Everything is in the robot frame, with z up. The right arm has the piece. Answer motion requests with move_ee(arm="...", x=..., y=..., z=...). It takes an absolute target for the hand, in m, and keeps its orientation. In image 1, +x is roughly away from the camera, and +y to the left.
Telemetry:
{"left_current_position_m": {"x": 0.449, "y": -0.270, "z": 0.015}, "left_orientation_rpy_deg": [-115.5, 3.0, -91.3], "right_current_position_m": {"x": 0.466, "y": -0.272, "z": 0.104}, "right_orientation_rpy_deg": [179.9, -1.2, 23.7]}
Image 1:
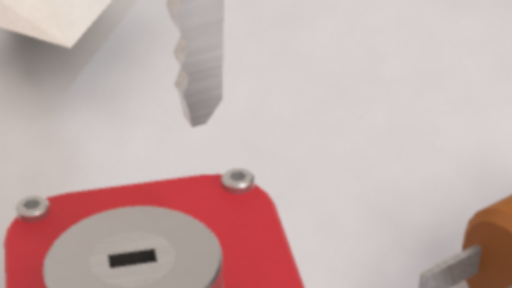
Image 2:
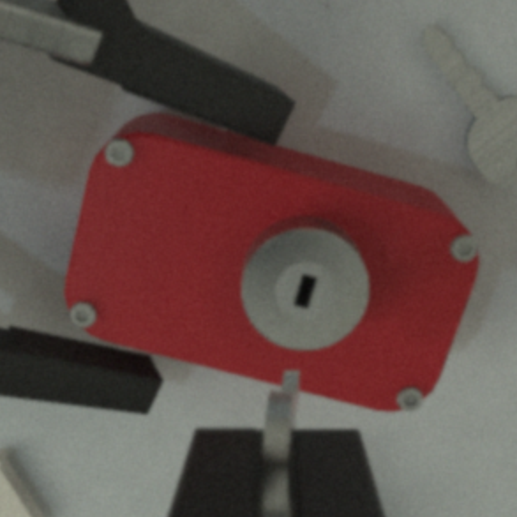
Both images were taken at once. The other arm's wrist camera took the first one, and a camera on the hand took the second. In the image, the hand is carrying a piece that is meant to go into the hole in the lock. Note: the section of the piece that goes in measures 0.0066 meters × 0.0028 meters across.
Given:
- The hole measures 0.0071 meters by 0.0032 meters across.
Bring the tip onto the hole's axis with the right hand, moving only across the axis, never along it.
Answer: move_ee(arm="right", x=0.465, y=-0.262, z=0.104)
